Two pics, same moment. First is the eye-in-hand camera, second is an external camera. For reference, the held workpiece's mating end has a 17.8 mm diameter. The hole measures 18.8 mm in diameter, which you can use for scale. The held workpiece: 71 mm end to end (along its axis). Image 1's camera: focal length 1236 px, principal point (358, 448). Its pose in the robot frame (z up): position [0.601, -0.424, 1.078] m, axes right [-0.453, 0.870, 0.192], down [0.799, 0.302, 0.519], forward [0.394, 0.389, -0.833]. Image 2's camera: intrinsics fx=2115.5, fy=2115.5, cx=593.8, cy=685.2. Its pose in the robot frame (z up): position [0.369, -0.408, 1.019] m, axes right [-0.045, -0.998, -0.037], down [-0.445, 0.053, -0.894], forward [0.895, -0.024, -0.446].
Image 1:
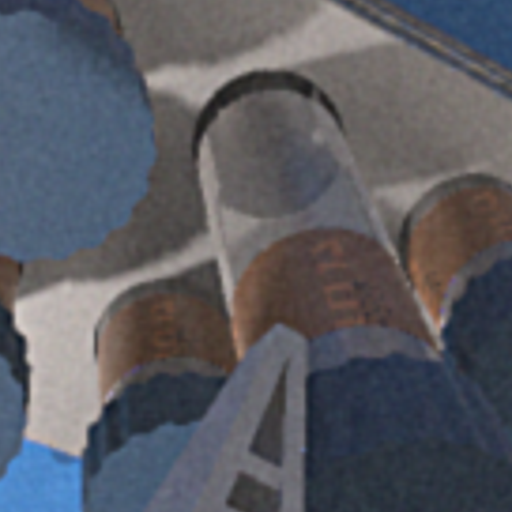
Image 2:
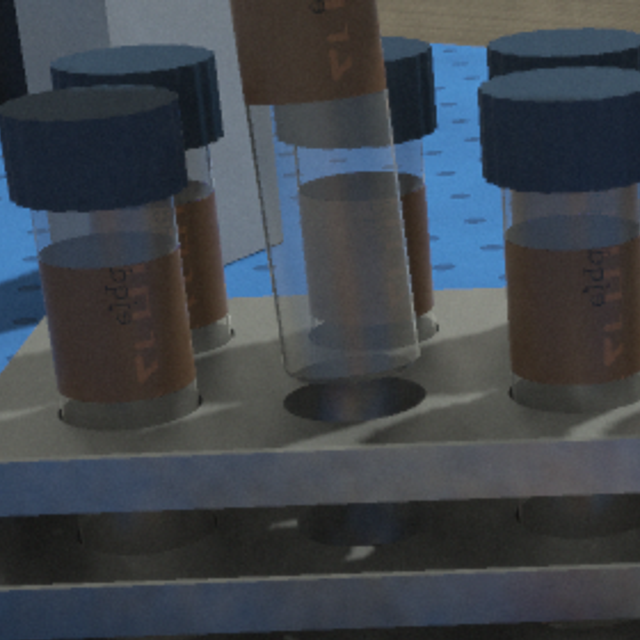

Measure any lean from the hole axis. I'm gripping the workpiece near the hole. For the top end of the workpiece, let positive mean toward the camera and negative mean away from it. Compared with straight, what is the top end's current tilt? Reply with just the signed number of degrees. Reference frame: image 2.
-6

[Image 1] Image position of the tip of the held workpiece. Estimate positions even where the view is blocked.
(271, 158)

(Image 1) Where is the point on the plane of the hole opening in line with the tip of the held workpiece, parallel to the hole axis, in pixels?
(267, 148)

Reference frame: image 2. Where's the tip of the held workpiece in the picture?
(353, 369)

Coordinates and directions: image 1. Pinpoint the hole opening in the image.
(269, 146)

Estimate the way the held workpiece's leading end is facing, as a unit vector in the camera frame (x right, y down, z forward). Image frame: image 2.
[0.09, 0.93, 0.36]

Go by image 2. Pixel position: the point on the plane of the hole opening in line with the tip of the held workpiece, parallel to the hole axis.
(355, 397)

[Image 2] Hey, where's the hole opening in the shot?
(355, 398)

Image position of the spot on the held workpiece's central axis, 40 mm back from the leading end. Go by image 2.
(310, 53)

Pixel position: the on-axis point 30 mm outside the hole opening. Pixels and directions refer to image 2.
(334, 169)

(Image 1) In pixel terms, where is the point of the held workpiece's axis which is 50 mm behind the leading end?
(350, 397)

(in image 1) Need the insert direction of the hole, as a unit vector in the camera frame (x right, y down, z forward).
[-0.19, -0.52, 0.83]

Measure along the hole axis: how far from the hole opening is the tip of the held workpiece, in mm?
3.8 mm

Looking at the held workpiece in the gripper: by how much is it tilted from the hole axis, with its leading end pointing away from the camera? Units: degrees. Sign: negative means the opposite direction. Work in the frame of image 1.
-6
